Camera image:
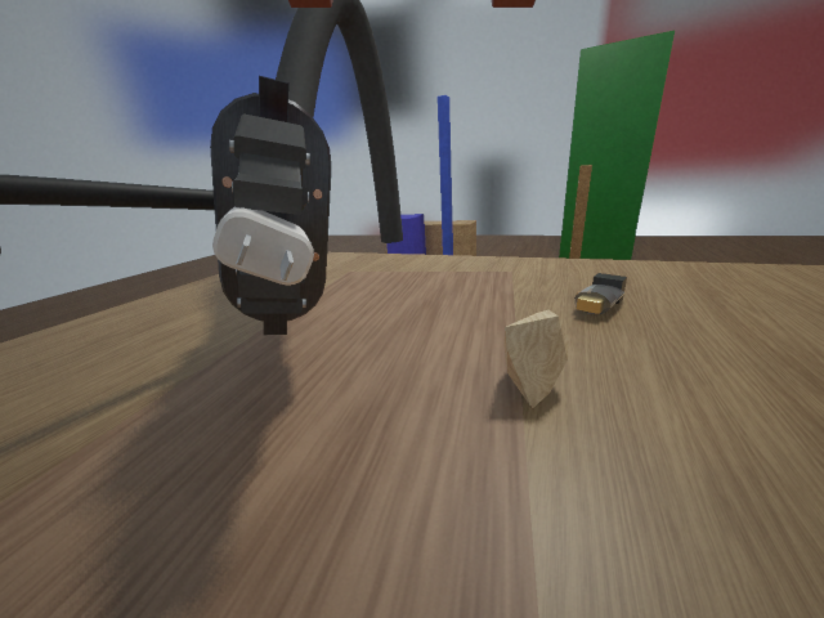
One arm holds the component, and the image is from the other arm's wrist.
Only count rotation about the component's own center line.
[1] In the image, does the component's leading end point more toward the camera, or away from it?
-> Toward
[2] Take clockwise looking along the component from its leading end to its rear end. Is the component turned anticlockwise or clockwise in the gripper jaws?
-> Clockwise
